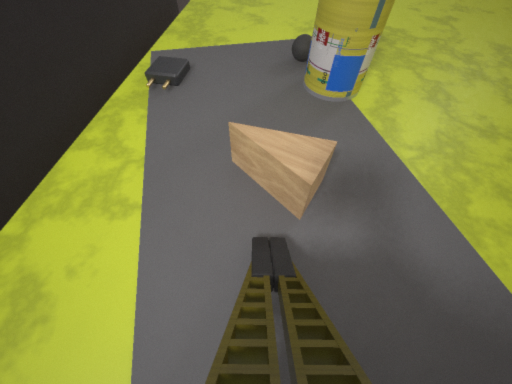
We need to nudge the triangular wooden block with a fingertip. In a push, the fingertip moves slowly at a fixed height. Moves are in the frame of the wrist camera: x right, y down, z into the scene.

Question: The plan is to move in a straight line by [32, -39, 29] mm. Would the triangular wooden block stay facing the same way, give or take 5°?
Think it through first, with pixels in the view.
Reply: The push goes from [268, 244] to [306, 186].
In the view, it goes mostly up.
The center of mass is at [286, 167]. Projected to the push's height, it's at [283, 181].
The push's line passes right of the center of mass.
Pushing up, right of the center of mass, turns it counterclockwise.
Answer: No.
